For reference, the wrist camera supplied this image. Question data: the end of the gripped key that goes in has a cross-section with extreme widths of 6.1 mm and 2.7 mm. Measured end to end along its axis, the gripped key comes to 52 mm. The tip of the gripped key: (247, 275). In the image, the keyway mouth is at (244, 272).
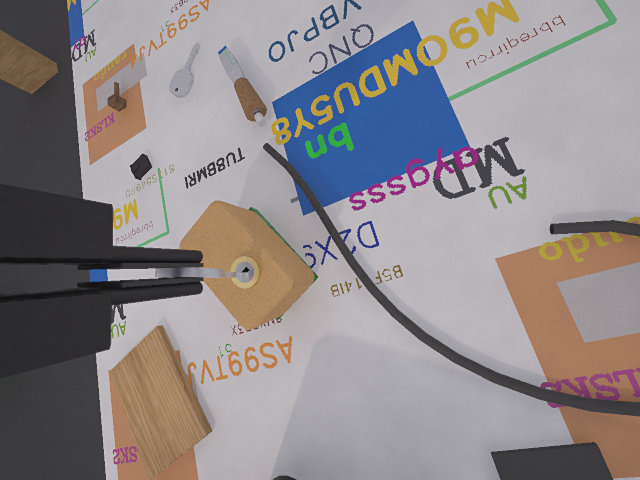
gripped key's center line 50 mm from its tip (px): (169, 272)
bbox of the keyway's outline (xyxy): [239, 266, 249, 278]
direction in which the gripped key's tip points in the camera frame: [0.42, 0.10, 0.90]
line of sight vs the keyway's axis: 31°
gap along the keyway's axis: 0.3 mm
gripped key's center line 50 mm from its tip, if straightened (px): (182, 282)
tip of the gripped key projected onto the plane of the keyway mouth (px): (248, 275)
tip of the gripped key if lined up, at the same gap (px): (244, 272)
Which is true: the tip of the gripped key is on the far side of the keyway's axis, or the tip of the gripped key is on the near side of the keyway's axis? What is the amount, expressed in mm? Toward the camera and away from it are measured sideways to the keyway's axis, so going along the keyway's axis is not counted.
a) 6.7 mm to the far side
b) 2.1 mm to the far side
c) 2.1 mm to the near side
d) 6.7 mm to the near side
c
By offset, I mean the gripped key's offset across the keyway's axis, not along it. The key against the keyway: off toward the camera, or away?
toward the camera
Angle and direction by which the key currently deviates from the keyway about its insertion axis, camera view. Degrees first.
44° clockwise
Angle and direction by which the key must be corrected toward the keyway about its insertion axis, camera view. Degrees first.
44° counterclockwise
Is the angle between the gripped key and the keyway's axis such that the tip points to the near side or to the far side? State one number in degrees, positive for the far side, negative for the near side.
-8
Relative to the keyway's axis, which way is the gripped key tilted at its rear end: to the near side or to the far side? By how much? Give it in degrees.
far side, 8°
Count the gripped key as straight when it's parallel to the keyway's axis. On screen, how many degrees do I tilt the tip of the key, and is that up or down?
5°, up
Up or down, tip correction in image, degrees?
Up 5°
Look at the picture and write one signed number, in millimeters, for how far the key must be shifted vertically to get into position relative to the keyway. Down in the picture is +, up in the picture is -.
-1.8 mm
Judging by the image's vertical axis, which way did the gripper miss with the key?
Down
